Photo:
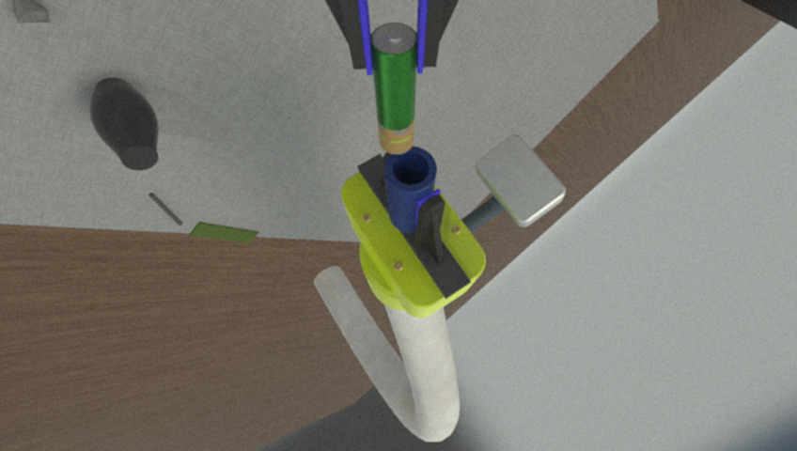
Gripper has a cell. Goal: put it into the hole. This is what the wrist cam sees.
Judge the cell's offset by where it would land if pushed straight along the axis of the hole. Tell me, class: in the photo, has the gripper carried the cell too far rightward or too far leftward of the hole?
It has carried it too far leftward.
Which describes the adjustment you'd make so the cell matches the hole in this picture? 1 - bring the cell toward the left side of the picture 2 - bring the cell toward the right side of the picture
2
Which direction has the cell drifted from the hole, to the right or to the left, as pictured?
It has drifted to the left.
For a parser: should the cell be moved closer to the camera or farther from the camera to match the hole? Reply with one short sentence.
It should be moved closer to the camera.
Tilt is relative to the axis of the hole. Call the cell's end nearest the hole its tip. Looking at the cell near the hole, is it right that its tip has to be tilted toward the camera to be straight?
No
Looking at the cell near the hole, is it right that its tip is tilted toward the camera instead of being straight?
Yes
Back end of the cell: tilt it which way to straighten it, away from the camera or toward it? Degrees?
Toward the camera, 5°
